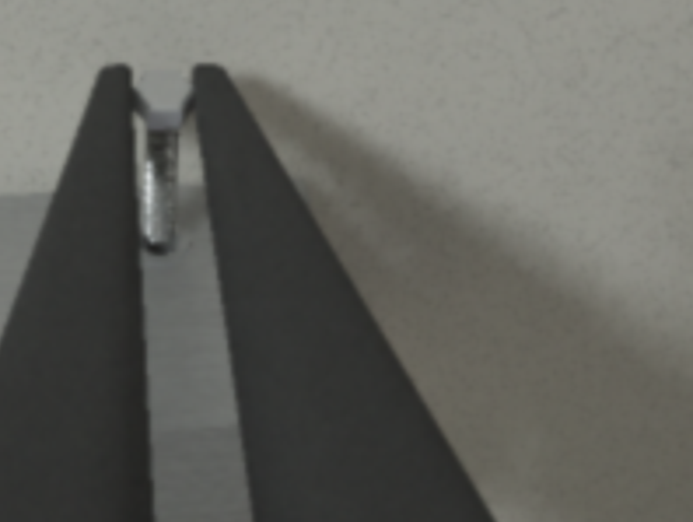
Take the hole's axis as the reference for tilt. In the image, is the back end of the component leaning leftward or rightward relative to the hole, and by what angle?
Rightward, 1.6°
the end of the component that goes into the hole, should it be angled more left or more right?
right
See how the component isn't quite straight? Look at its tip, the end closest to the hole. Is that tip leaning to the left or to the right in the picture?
Left
